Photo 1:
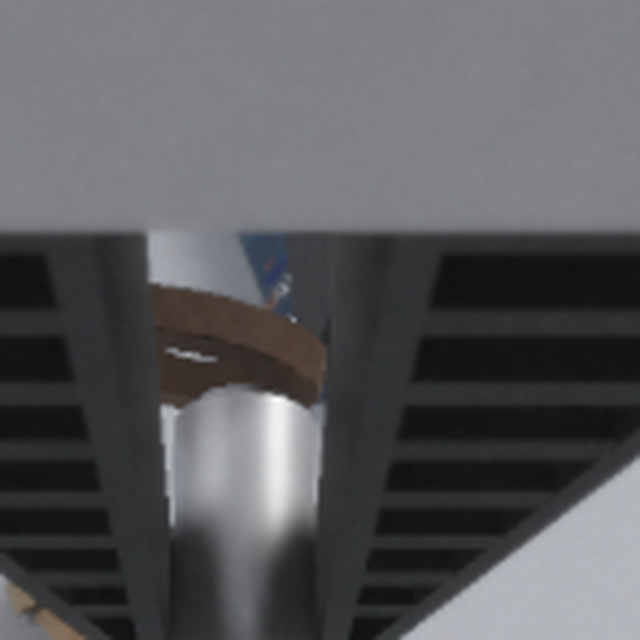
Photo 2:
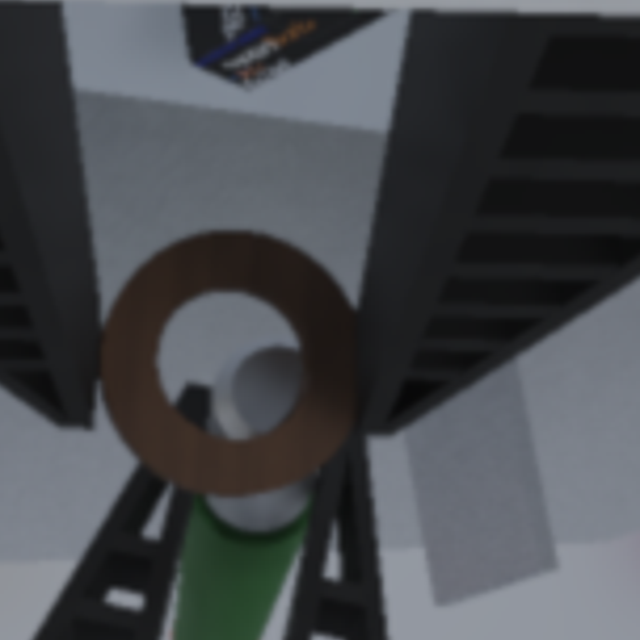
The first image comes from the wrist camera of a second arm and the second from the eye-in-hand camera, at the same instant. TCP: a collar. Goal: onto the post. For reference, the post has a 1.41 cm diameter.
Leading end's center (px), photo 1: (186, 376)
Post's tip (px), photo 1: (244, 410)
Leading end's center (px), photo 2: (228, 366)
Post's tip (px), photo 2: (280, 391)
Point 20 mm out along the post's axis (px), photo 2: (299, 317)
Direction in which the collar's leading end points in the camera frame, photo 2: [-0.18, 0.09, 0.98]
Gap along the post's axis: 3.8 mm
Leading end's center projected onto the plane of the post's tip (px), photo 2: (226, 379)
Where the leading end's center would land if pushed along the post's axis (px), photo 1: (185, 409)
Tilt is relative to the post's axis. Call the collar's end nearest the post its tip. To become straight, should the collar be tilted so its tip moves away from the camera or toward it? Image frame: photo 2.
It should be tilted so its tip moves toward the camera.
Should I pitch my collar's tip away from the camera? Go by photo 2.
No.
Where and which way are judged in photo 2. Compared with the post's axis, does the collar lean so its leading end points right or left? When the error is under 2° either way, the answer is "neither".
Left
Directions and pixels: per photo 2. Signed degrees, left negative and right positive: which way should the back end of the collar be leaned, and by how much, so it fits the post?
-10°
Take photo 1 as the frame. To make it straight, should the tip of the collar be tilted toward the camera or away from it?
The tip should be tilted 13° toward the camera.
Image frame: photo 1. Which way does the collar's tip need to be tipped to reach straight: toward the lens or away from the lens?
Toward the lens, by 13°.
